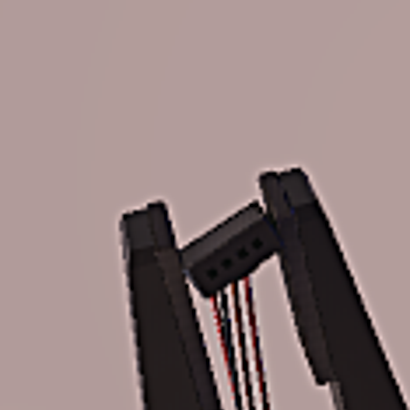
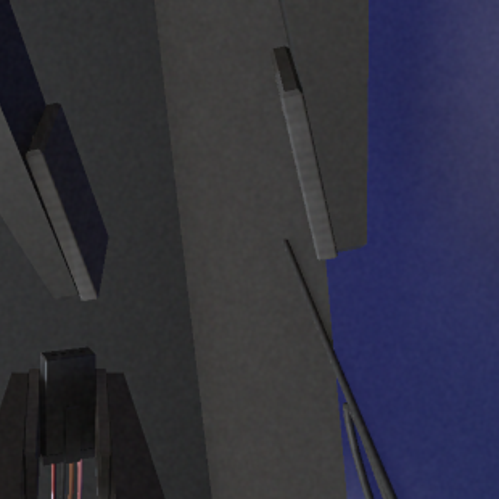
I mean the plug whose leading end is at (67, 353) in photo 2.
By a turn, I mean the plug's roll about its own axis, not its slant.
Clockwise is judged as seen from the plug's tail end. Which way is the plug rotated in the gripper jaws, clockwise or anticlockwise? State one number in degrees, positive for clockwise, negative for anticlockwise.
18
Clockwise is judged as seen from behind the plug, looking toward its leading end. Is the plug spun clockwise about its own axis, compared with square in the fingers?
Yes
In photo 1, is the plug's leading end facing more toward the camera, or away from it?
Toward
